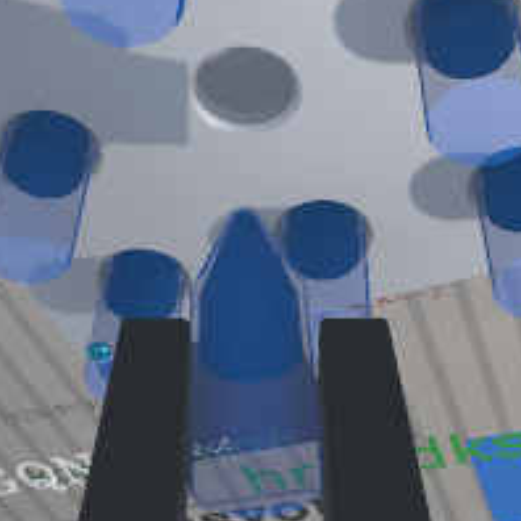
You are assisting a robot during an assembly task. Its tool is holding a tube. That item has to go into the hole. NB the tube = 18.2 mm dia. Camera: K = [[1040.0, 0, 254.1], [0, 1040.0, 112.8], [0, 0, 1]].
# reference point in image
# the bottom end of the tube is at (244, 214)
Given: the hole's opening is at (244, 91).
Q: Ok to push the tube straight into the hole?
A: No. Tilt the tube's tail end 5° to the left and 4° toward the viewer, pivoting on its tip. Move the tube 1.3 mm to the left and 2.1 mm toward the viewer. Then guide it straight in.
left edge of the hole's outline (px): (193, 88)
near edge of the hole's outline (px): (246, 51)
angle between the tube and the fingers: 9°
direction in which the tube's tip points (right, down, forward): [-0.05, -0.70, 0.71]
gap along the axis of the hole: 29.3 mm
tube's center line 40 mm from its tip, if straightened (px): (231, 426)
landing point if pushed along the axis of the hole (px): (250, 100)
